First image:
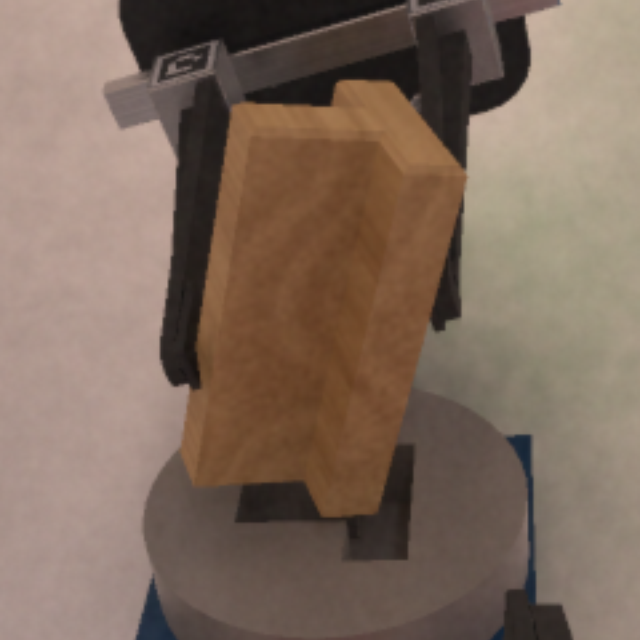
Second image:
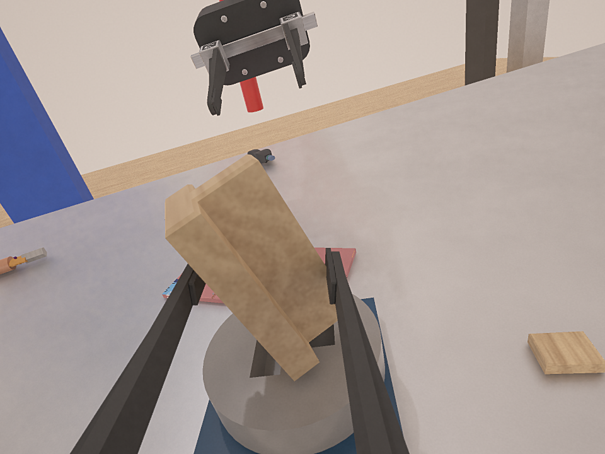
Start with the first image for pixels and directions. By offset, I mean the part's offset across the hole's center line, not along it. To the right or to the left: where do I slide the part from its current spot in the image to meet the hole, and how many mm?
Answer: To the right, 10 mm
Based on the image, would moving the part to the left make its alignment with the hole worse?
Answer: Yes
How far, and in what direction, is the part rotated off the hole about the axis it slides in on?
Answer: 24 degrees counterclockwise
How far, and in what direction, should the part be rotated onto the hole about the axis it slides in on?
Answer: 24 degrees clockwise
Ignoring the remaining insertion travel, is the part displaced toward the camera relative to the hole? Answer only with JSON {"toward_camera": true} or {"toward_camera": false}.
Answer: {"toward_camera": false}
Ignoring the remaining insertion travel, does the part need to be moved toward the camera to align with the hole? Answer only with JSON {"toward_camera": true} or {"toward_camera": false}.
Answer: {"toward_camera": true}
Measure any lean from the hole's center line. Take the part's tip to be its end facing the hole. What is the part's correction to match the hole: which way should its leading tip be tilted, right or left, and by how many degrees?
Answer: Right, 17 degrees
